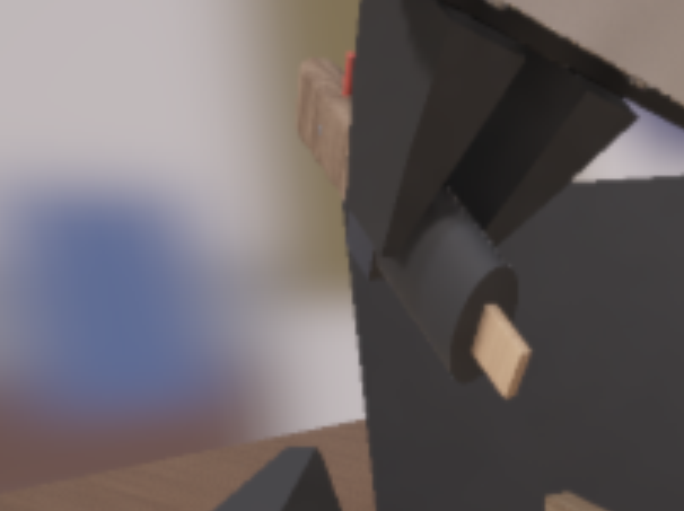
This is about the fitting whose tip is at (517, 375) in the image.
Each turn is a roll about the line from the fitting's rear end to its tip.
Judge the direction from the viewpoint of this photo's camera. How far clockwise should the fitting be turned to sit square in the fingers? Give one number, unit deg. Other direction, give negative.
16
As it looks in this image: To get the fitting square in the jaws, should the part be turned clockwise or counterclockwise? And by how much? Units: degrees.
clockwise, 16 degrees
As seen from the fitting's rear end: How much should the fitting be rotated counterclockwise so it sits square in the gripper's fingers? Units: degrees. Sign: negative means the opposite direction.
16
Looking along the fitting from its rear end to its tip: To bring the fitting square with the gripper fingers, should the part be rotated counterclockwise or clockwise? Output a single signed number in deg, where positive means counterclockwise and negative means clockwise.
16
